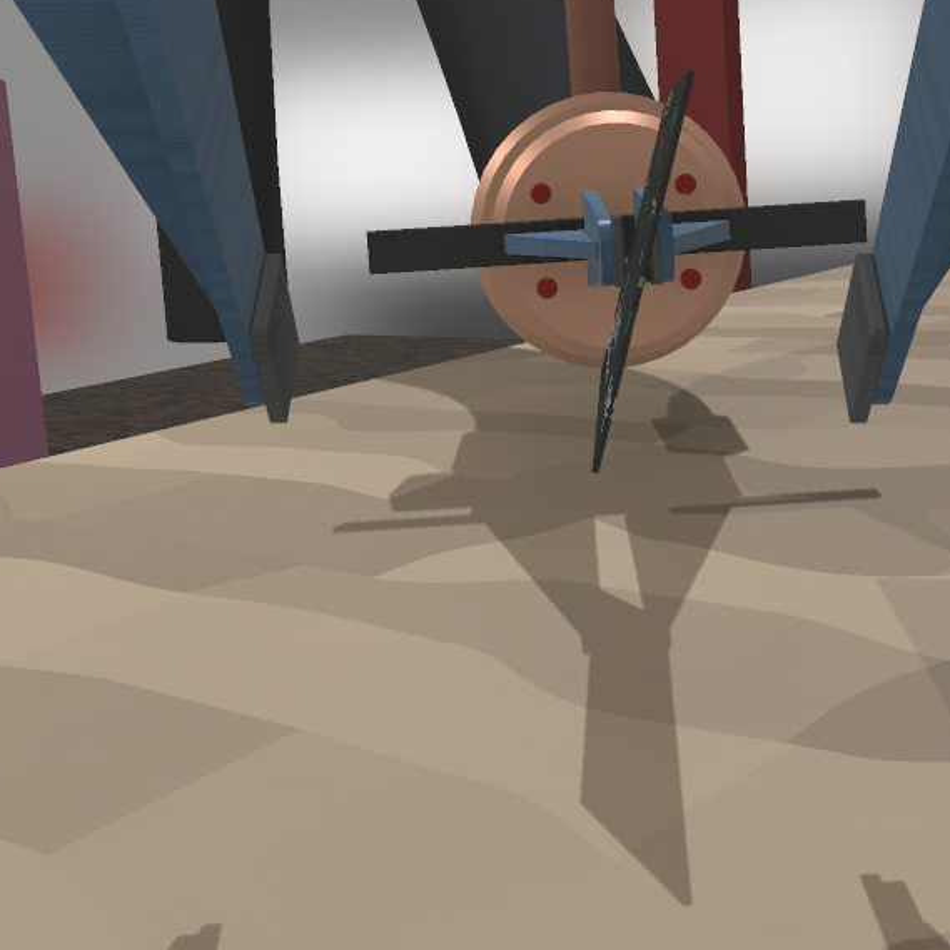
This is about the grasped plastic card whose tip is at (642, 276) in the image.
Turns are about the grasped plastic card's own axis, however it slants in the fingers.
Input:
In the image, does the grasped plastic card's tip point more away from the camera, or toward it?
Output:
toward
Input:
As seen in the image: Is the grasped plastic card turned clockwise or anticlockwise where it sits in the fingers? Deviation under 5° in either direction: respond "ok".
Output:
clockwise
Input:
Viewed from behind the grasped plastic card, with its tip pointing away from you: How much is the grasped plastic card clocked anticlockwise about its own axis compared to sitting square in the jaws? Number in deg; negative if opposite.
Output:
+17
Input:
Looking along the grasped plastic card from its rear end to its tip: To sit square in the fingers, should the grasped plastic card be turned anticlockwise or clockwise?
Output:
clockwise
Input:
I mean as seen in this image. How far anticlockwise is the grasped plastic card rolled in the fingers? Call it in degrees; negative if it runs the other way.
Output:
-17
